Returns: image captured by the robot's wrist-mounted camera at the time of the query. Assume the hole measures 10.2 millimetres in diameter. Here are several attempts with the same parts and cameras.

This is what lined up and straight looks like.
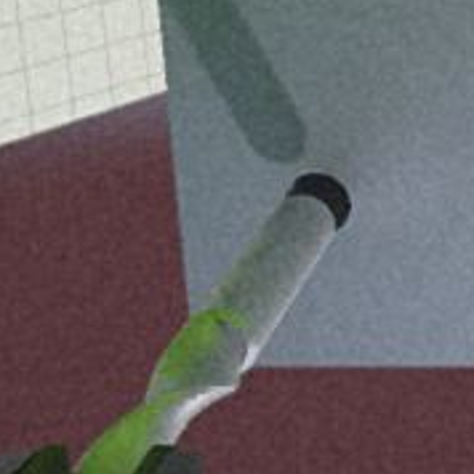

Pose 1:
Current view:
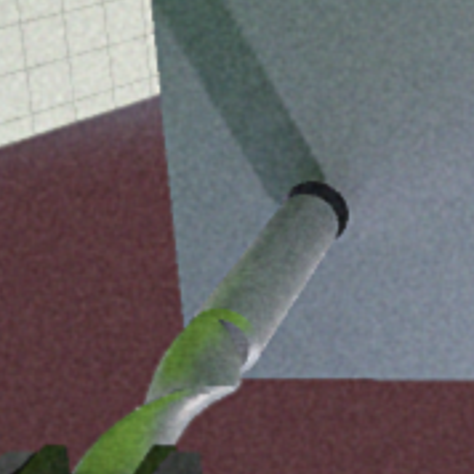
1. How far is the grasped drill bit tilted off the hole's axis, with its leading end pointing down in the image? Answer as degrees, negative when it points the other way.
0
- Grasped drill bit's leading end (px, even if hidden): [308, 221]
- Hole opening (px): [314, 213]

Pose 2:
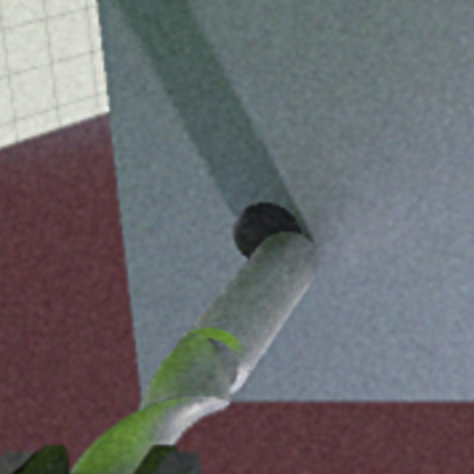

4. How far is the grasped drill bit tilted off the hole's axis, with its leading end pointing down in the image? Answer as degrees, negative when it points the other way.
+5
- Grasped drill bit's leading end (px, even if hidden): [289, 259]
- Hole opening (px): [266, 234]

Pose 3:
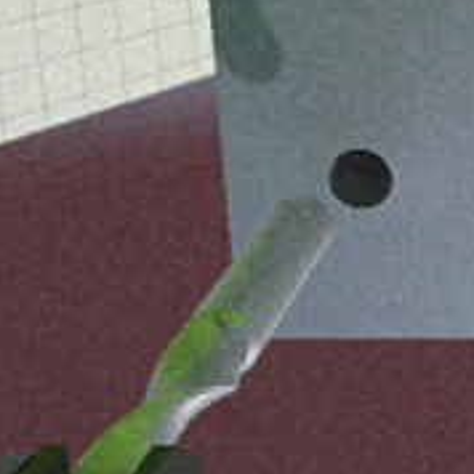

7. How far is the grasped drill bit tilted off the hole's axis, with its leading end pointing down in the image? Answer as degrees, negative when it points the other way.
0
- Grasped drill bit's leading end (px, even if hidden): [305, 221]
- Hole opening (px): [360, 179]

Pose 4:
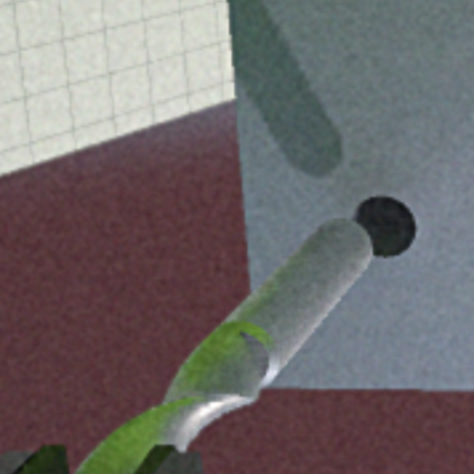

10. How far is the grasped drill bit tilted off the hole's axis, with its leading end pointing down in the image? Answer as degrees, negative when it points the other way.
+2
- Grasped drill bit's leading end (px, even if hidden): [344, 245]
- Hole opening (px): [383, 227]

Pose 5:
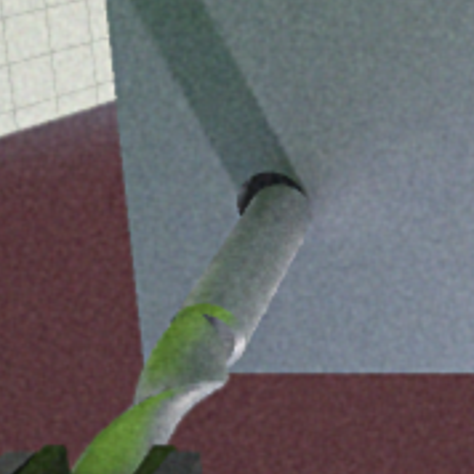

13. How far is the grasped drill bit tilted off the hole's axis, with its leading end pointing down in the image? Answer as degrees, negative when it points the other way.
-1
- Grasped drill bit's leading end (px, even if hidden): [282, 211]
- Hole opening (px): [271, 204]

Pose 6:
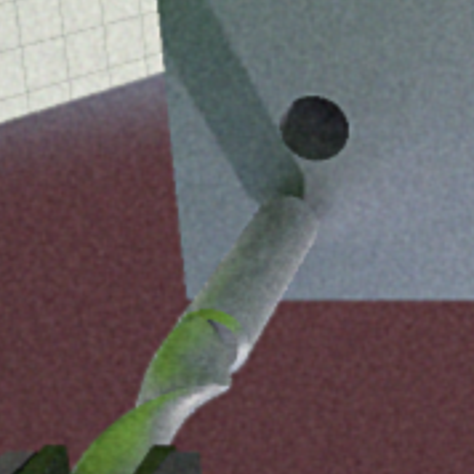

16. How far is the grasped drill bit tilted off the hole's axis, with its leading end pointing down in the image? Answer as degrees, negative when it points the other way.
0
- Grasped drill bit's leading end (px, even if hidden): [287, 222]
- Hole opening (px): [314, 128]

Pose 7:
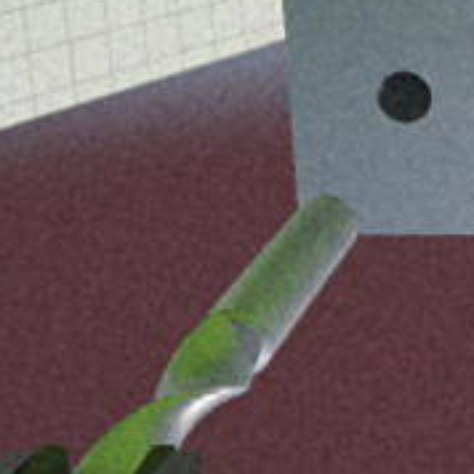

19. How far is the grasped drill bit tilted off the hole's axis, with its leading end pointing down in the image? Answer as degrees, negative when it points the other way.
0
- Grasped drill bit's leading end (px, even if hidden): [329, 221]
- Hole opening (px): [404, 97]
